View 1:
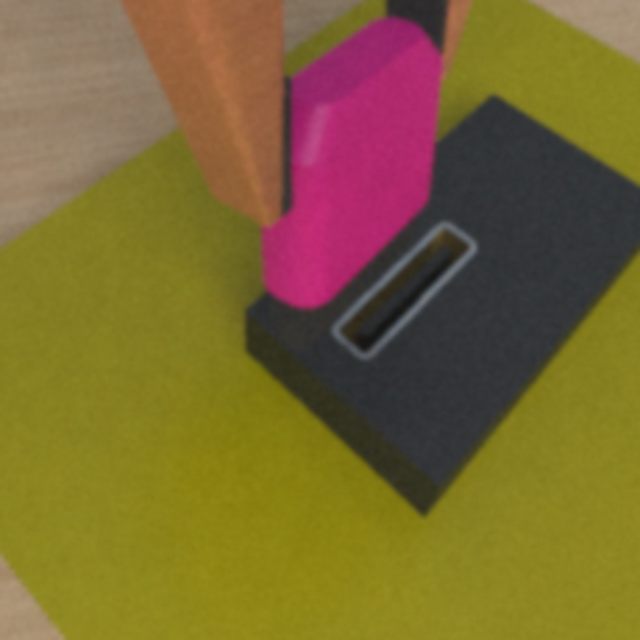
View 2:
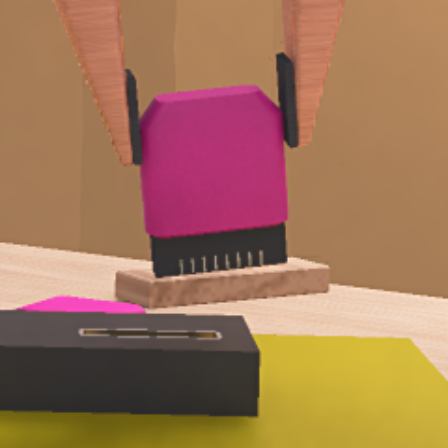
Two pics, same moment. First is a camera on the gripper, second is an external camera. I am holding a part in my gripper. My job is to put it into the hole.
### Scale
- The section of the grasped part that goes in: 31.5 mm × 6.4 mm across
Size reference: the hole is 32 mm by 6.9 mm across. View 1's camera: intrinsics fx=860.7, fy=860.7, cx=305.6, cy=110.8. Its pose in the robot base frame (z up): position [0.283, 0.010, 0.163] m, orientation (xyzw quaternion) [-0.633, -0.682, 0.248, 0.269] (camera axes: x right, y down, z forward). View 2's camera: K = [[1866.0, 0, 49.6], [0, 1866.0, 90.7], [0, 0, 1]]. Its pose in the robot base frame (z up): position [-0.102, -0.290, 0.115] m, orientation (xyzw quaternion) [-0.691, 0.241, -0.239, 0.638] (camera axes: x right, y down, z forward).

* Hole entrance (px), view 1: [407, 286]
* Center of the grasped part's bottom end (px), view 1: [348, 282]
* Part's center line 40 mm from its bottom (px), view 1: [357, 73]
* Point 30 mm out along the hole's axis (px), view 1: [433, 185]
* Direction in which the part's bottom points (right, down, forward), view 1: [0.00, 0.81, 0.58]
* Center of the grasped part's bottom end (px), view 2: [219, 266]
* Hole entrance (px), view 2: [150, 333]
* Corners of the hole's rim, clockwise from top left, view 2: [82, 329], [216, 332], [218, 338], [83, 335]
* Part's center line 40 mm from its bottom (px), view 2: [207, 103]
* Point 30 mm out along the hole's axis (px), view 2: [153, 208]
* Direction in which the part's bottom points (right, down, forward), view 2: [0.09, 0.97, 0.24]
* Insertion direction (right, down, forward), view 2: [-0.02, 1.00, 0.07]
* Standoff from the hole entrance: 17 mm
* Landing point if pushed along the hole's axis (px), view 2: [217, 337]
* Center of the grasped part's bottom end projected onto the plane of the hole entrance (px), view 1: [339, 334]
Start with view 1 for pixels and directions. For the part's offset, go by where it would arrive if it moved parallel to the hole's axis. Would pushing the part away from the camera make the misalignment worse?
No
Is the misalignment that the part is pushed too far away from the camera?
No
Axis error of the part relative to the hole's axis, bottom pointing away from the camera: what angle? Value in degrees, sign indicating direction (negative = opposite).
-10.5
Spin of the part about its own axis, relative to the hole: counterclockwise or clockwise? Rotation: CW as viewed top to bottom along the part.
Counterclockwise
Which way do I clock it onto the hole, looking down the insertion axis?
Clockwise
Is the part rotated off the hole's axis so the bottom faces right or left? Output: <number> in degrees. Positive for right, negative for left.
5.6
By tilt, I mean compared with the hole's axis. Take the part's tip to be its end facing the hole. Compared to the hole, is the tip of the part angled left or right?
Right.
